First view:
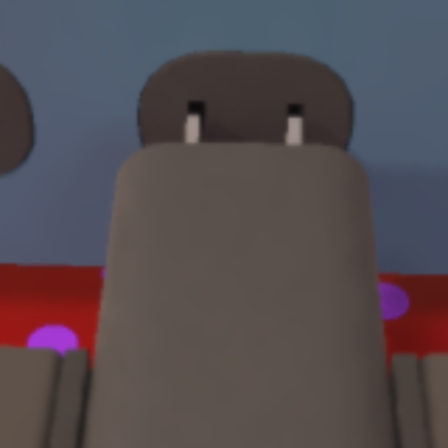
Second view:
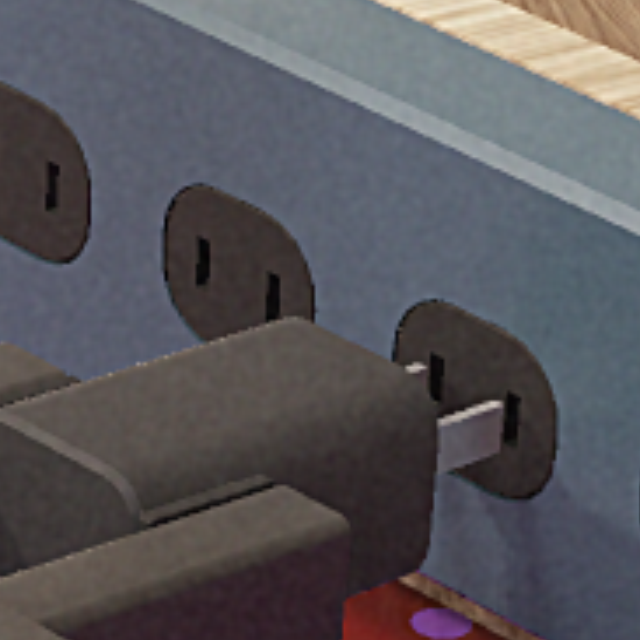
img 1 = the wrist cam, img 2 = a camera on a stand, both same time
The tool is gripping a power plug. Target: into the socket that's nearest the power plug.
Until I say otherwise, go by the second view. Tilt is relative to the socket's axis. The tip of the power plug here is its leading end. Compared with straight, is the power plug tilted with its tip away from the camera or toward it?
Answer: It's tilted with its tip away from the camera.
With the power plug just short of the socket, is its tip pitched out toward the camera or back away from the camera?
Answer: Back away from the camera
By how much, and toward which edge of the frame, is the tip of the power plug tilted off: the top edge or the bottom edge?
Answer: 2° toward the bottom edge
